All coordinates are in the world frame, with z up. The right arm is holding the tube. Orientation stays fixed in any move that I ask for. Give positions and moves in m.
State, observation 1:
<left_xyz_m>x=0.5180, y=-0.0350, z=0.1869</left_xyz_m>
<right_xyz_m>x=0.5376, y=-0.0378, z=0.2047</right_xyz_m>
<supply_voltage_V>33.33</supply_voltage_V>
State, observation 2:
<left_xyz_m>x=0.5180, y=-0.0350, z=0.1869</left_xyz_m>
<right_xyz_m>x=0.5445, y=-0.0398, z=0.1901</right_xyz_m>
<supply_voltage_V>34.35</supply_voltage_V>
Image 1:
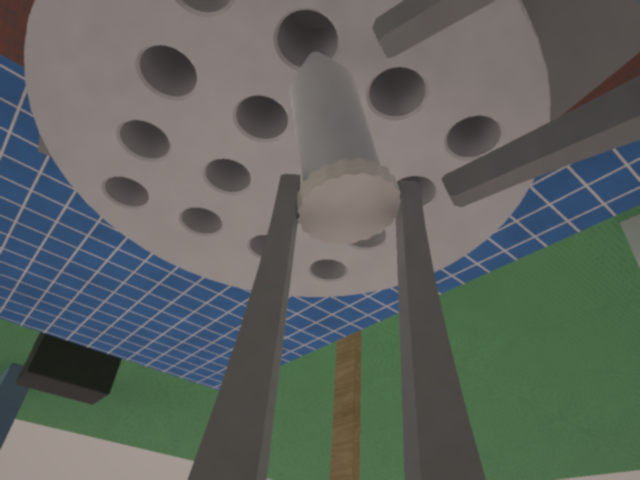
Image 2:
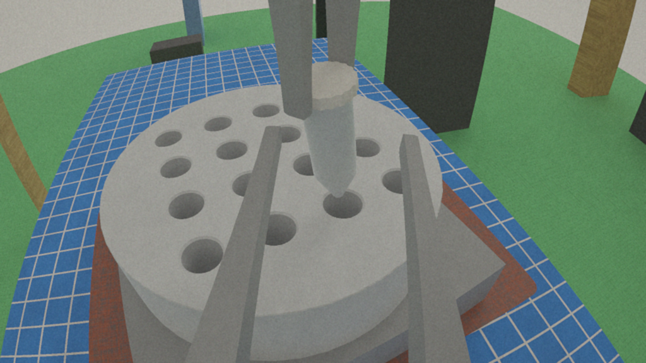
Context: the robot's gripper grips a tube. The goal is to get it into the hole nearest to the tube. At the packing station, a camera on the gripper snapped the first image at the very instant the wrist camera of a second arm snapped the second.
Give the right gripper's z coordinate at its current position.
0.1901
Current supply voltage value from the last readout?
34.35 V
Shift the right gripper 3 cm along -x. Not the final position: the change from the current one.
x=-0.0300, y=0.0000, z=0.0000
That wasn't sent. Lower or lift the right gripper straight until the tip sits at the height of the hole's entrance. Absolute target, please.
x=0.5445, y=-0.0398, z=0.1801
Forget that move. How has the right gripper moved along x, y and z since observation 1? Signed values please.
x=0.0069, y=-0.0020, z=-0.0146
